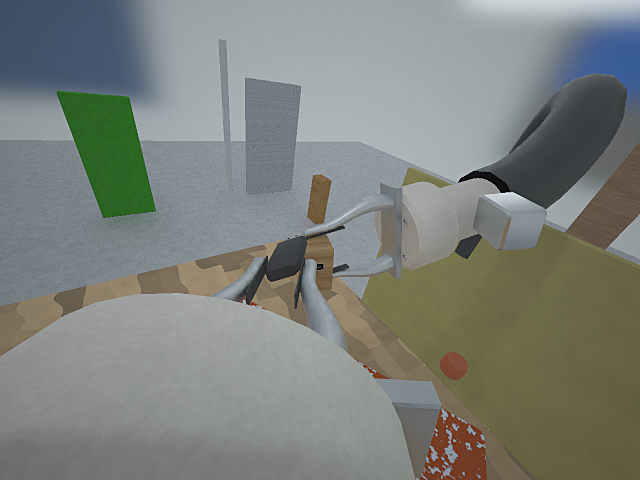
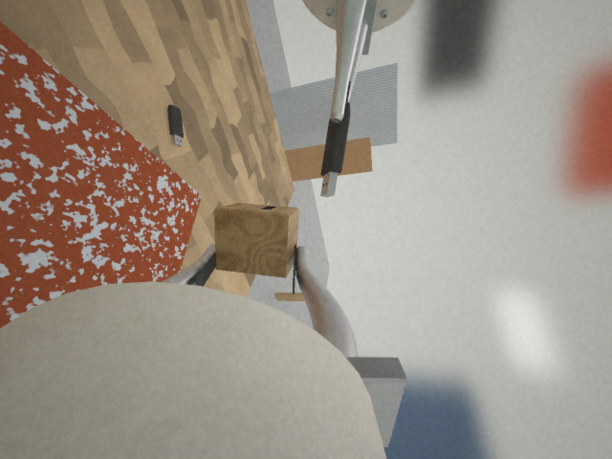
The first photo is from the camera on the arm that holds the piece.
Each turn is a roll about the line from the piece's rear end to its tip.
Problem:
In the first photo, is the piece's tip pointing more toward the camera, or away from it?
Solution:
Away

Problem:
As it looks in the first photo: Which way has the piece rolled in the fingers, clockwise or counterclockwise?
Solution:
Counterclockwise

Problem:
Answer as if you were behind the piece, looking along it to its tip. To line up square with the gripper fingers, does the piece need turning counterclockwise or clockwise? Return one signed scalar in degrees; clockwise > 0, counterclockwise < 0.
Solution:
20.6
